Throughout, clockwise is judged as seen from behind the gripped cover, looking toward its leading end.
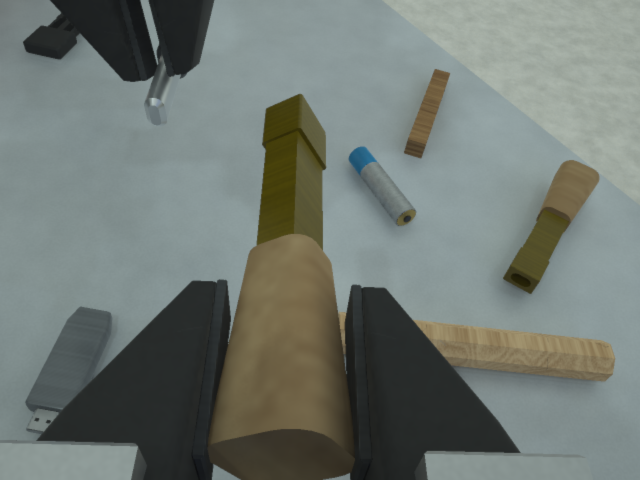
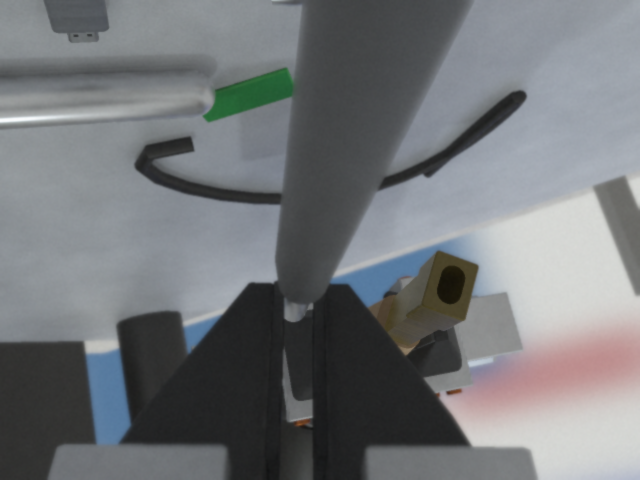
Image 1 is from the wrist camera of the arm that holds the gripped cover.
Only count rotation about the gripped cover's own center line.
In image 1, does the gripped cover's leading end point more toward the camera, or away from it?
away

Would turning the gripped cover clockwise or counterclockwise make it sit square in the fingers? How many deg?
clockwise, 30°
